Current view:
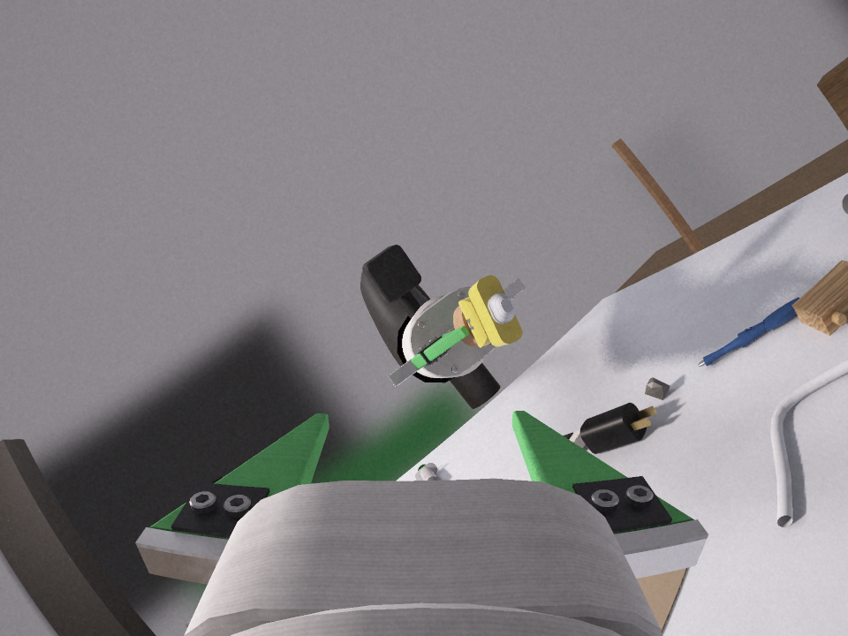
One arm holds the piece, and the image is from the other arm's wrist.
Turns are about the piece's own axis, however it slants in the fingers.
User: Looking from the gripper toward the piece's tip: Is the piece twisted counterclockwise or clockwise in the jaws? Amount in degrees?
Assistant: 12° counterclockwise
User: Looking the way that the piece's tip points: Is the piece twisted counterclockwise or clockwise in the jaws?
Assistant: counterclockwise
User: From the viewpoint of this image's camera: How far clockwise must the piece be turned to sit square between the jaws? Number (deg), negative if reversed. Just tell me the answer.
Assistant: -12
